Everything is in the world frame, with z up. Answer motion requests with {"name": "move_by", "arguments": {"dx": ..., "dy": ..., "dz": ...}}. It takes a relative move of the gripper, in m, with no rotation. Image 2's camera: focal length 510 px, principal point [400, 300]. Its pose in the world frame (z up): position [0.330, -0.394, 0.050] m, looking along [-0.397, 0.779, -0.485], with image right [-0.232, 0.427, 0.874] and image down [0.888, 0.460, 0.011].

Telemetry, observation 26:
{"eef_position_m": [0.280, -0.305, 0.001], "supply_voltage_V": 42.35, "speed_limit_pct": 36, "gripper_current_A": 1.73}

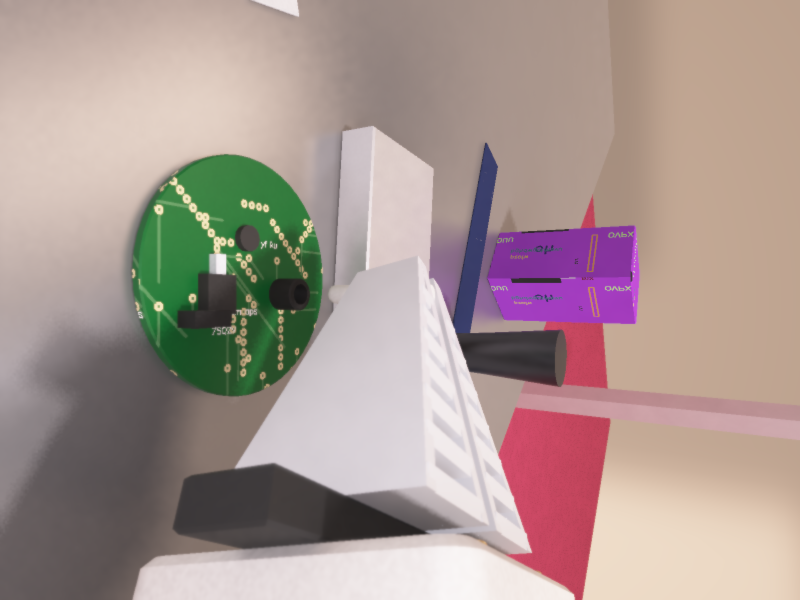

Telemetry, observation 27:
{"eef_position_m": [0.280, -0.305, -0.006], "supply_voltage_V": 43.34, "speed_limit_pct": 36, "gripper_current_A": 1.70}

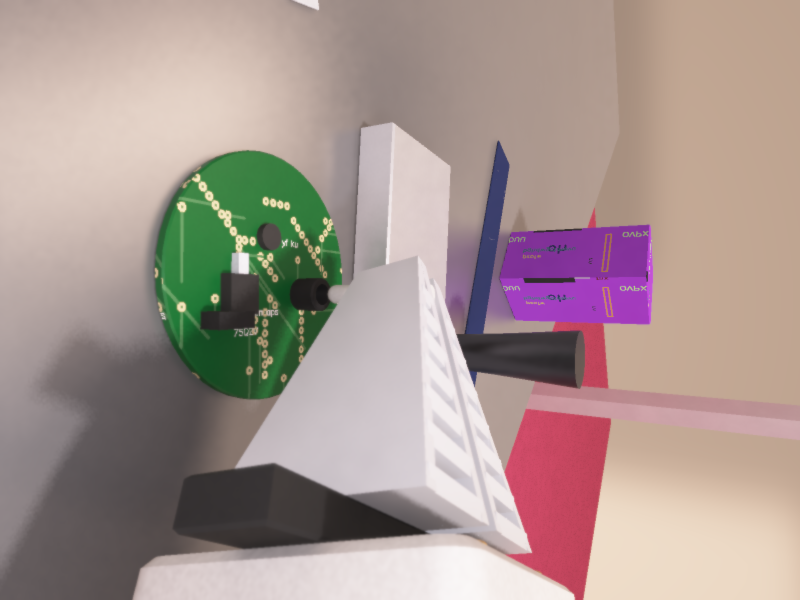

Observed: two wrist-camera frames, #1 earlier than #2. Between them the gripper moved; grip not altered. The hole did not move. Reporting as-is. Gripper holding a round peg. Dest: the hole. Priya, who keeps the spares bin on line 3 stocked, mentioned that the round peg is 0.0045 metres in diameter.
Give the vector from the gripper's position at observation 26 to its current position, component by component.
[0.000, 0.000, -0.007]

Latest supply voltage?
43.34 V

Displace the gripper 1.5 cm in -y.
{"name": "move_by", "arguments": {"dx": 0.000, "dy": -0.015, "dz": 0.000}}
